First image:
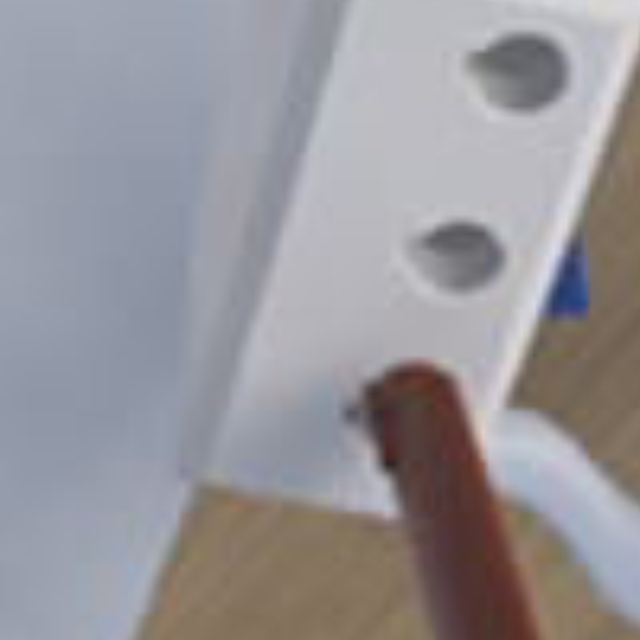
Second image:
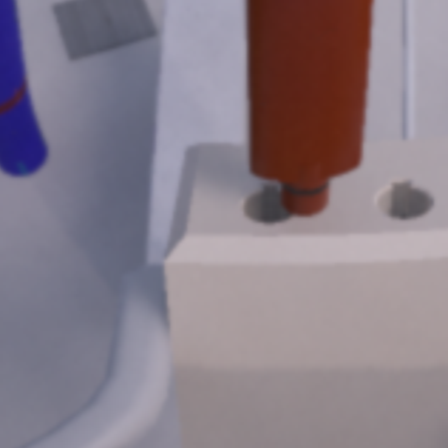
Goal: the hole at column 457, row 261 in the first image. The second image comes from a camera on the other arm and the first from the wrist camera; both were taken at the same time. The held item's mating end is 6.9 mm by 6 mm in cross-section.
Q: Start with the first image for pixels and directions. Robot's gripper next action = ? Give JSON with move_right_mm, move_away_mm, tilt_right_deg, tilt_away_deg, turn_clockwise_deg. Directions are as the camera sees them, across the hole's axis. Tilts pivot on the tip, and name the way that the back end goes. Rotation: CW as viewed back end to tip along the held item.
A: {"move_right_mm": 4.4, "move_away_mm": -11.2, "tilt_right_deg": -8, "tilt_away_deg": -2, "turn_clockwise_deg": 6}
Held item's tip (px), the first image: (410, 388)
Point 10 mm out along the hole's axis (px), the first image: (466, 339)
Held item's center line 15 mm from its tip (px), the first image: (447, 517)
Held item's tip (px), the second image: (304, 200)
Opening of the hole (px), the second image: (404, 200)
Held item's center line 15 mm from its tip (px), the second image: (307, 109)
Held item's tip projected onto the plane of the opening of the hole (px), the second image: (304, 203)
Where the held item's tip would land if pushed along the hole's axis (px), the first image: (410, 383)
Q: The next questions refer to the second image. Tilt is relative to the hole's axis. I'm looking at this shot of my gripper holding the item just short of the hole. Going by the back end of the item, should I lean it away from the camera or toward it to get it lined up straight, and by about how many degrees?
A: Away from the camera, 8.0°
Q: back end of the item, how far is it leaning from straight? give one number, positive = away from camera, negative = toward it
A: -8.0°
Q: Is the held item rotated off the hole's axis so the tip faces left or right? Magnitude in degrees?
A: 1.2 degrees left
